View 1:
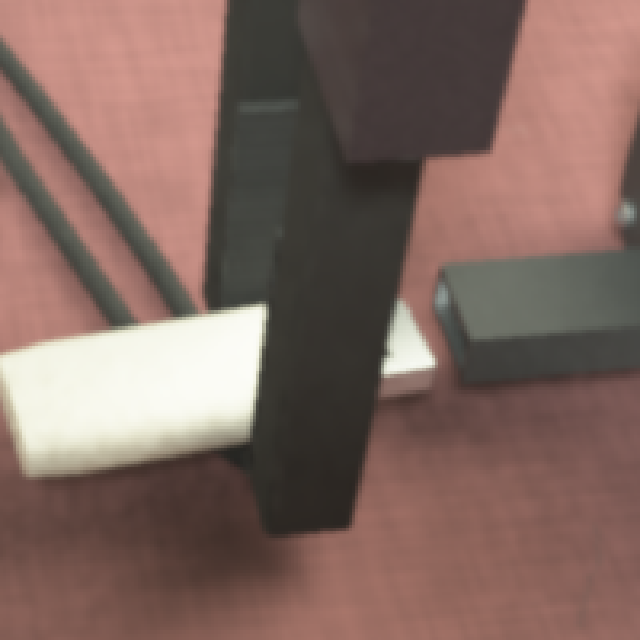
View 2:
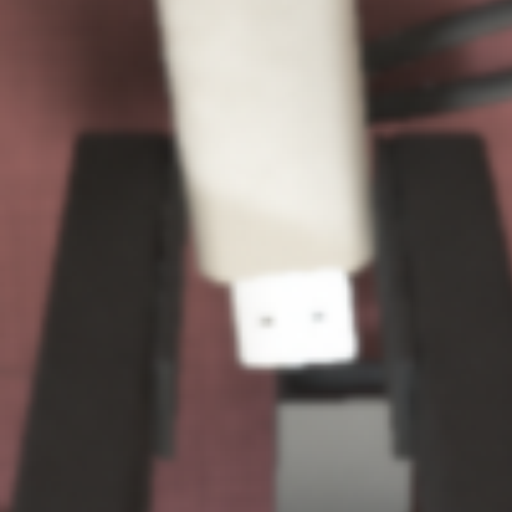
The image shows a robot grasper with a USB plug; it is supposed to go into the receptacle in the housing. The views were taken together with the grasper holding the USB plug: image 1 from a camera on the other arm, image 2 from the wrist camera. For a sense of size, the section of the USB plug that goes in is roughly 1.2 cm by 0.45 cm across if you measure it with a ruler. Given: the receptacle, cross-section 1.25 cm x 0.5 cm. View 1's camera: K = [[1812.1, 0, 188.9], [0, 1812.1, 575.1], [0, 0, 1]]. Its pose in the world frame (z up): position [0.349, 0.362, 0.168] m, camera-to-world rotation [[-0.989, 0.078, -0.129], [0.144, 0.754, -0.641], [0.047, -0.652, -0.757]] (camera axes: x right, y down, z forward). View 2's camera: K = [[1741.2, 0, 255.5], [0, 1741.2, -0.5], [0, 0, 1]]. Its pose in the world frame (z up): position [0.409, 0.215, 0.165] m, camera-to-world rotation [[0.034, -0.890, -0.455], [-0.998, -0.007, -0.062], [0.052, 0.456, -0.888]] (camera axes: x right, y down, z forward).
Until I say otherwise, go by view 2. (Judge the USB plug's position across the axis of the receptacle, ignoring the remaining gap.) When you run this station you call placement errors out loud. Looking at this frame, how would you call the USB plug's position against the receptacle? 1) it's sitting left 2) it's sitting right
1

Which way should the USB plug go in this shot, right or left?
It should go right.

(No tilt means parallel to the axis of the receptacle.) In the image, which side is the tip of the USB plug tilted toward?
Right

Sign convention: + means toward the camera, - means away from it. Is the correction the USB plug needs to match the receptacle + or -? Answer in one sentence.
The correction is -.

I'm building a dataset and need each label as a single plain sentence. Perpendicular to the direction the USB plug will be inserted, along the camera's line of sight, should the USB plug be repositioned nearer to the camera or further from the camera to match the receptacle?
It should be repositioned further from the camera.
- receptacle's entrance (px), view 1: (451,323)
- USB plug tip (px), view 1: (416,343)
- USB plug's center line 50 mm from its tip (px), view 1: (28,413)
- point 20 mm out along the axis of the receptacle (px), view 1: (300,336)
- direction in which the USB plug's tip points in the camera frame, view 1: [0.96, -0.19, 0.20]
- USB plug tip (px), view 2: (297,348)
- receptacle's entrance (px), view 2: (343,381)
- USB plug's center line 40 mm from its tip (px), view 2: (258,22)
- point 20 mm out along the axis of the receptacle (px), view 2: (347,231)
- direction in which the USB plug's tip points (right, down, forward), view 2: [0.11, 0.89, 0.44]
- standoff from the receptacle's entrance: 6 mm
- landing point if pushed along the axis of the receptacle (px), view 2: (297,394)
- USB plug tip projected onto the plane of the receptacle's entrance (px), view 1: (464,339)

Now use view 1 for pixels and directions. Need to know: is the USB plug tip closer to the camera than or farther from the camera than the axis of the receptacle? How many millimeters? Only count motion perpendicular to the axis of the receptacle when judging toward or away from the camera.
closer, 5 mm

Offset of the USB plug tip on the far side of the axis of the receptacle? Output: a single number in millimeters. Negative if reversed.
-5
